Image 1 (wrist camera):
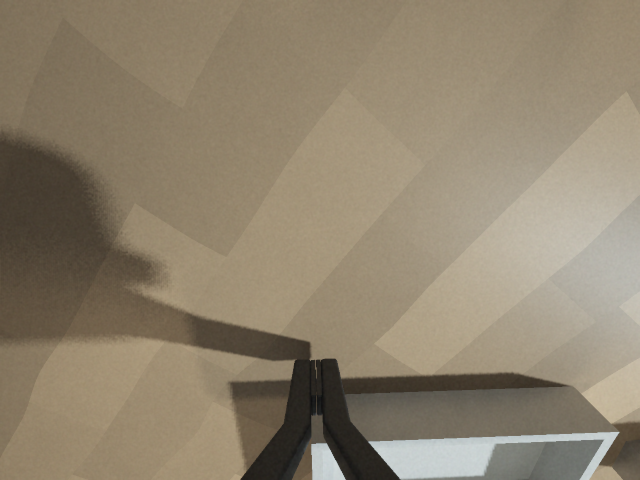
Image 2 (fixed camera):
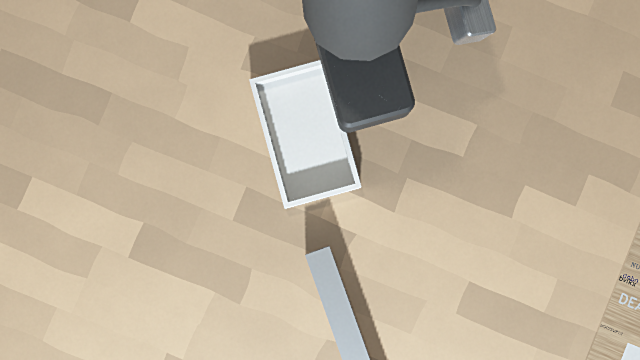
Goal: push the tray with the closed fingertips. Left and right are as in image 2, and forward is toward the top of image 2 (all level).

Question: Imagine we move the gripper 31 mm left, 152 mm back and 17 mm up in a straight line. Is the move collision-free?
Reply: No.
